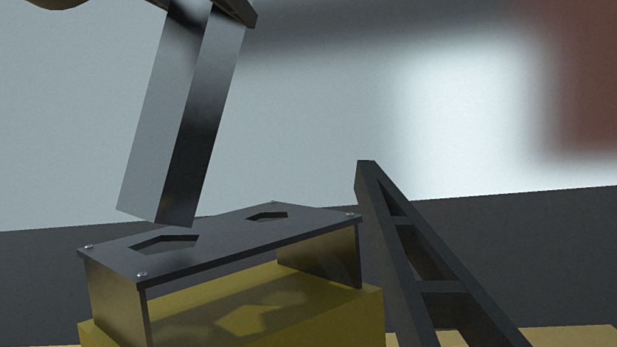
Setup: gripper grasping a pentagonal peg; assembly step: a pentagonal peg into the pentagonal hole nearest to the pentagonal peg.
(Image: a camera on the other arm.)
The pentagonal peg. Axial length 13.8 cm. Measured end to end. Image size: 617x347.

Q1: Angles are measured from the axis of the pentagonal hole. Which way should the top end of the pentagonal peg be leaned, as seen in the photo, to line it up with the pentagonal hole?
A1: Left

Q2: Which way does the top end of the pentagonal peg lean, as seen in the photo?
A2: Right

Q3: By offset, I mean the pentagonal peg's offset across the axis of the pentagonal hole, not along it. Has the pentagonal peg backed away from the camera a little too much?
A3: No

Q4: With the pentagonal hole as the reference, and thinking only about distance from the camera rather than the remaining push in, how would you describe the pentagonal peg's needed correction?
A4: Further from the camera

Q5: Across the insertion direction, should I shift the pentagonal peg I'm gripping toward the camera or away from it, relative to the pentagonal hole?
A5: I should shift it away from the camera.

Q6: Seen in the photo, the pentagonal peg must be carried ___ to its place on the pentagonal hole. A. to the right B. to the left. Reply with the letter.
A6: A

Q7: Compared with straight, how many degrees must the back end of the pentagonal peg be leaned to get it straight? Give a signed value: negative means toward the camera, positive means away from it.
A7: -3.2°

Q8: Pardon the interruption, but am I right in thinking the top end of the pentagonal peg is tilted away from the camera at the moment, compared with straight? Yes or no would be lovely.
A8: Yes
